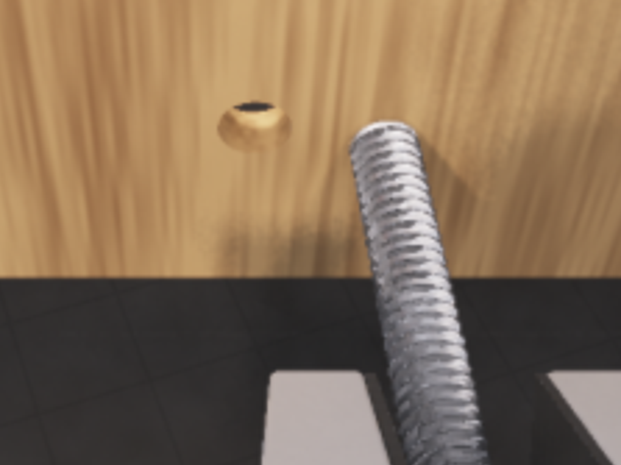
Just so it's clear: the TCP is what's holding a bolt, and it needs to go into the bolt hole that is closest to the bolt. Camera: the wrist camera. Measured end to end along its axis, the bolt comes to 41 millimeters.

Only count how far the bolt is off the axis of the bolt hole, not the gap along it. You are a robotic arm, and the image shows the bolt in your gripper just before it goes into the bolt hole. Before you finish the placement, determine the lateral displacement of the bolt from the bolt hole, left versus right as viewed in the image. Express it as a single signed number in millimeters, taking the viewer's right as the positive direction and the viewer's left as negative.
+10.6 mm
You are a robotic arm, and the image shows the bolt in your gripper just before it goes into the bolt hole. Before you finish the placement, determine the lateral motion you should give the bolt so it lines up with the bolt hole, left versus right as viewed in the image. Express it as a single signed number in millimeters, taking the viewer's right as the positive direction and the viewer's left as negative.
-10.6 mm
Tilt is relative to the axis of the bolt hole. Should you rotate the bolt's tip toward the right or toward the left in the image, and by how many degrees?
Toward the right, 4°
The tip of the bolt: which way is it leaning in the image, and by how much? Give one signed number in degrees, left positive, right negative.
4°
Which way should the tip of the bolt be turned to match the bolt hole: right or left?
Right
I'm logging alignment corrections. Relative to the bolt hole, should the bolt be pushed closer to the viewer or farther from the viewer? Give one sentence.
It should be pushed closer to the viewer.
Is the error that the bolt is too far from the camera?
Yes
